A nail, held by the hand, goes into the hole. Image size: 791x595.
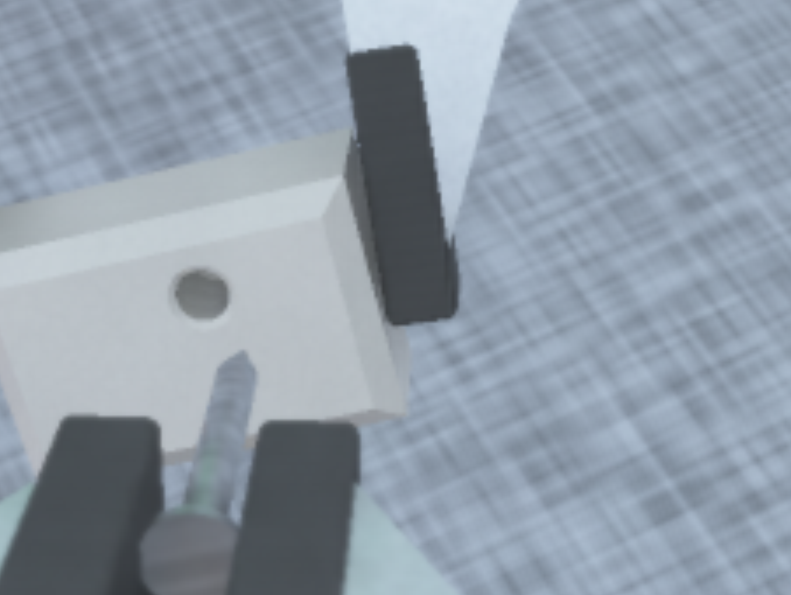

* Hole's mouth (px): (201, 298)
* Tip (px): (242, 352)
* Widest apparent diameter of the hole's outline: 55 px
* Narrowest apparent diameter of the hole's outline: 50 px
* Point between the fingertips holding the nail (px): (212, 500)
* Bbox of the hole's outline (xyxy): [174, 272, 228, 323]
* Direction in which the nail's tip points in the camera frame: [0.01, -0.47, 0.88]
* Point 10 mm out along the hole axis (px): (185, 345)
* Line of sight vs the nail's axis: 23.8 degrees
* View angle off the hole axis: 22.4 degrees
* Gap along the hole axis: 23 mm
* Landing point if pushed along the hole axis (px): (273, 238)

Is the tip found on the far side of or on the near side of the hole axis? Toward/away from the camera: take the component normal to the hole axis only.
Near side

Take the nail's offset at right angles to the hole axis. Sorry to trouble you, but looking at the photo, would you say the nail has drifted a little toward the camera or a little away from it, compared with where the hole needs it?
toward

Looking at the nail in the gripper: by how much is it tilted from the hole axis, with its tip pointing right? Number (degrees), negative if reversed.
-0.7

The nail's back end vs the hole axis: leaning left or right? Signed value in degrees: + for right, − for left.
0.7
